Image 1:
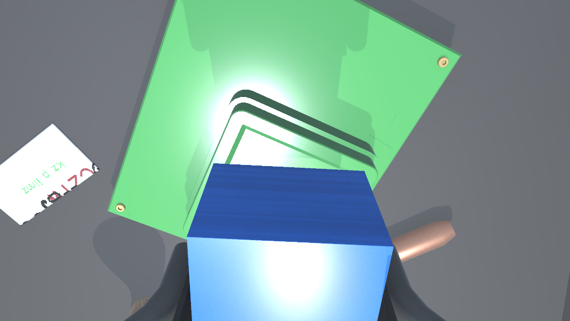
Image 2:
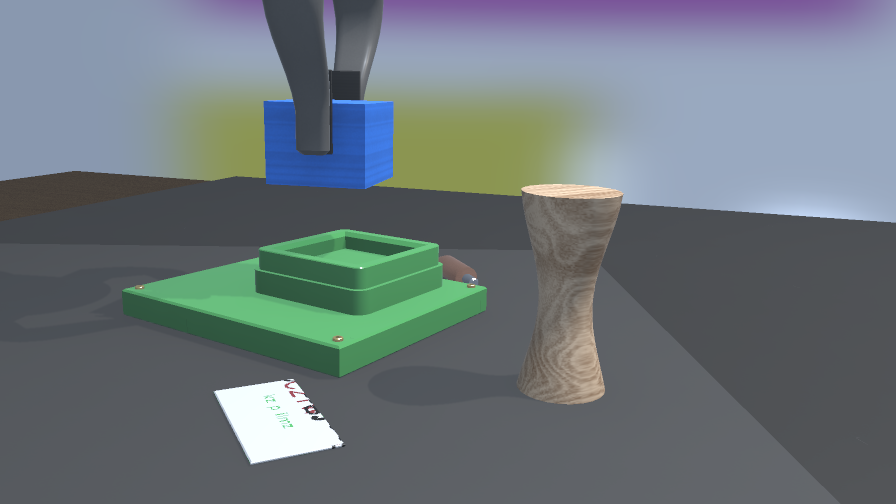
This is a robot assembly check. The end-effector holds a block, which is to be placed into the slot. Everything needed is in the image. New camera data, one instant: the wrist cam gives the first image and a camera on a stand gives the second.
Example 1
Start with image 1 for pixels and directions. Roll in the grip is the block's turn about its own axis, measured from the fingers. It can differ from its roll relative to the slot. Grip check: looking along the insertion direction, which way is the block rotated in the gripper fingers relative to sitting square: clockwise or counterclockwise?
Clockwise

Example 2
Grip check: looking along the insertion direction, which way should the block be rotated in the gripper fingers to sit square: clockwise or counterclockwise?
Counterclockwise

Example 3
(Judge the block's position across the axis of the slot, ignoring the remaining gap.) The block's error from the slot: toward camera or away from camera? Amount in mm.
Toward camera, 9 mm.

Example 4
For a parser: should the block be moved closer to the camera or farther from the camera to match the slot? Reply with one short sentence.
It should be moved farther from the camera.

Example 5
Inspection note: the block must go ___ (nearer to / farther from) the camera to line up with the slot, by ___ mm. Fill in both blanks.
Farther from, 9 mm

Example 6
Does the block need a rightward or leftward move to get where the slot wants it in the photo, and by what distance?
Leftward, 3 mm

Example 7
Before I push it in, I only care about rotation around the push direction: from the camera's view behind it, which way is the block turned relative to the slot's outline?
Counterclockwise

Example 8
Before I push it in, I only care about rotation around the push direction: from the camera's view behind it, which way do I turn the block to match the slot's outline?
Clockwise

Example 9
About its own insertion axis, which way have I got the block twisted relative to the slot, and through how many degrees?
Counterclockwise, through 22 degrees.
